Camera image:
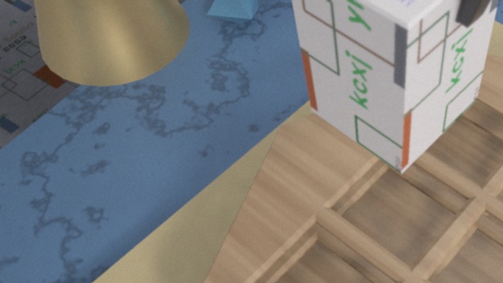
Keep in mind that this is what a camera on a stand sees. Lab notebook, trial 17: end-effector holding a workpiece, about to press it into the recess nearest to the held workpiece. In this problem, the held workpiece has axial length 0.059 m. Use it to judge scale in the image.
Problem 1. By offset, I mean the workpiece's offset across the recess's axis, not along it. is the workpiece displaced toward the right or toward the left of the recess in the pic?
toward the left
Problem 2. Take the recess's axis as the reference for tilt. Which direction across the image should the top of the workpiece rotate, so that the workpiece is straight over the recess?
Right
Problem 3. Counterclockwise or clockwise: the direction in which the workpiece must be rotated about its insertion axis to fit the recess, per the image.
counterclockwise
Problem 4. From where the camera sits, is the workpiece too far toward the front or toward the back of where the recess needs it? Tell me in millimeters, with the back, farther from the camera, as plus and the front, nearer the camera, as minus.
+8.1 mm
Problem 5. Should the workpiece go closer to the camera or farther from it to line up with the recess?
Closer
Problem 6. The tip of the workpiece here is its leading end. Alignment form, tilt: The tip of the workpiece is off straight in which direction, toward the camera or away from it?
The tip is off straight by 2° away from the camera.
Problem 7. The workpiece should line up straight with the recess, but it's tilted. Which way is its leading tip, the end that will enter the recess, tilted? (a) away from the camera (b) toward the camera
a
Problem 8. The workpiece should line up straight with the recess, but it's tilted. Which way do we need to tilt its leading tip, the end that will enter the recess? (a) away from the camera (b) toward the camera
b
